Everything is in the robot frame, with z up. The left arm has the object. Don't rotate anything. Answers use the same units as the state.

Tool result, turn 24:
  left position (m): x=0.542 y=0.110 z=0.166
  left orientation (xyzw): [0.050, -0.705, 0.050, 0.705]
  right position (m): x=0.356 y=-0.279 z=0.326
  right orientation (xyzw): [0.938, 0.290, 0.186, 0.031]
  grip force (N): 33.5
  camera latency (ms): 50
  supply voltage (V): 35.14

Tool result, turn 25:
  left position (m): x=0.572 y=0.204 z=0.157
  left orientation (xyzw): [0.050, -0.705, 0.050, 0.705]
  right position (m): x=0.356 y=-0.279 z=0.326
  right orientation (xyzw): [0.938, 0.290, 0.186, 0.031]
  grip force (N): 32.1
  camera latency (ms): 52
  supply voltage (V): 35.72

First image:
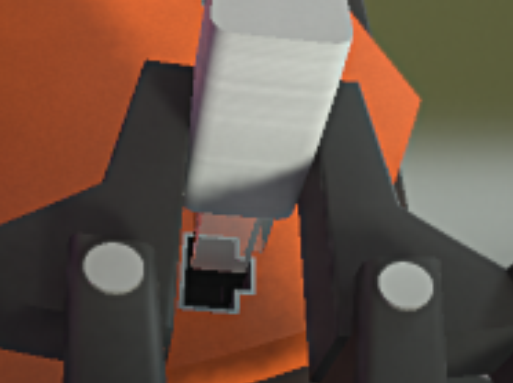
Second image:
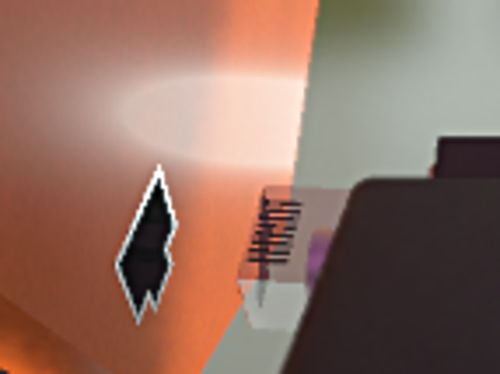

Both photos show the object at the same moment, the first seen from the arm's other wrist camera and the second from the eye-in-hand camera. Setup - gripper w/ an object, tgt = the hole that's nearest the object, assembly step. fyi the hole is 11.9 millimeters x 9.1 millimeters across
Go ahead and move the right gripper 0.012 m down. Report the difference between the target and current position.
x=0.000 y=0.000 z=-0.012
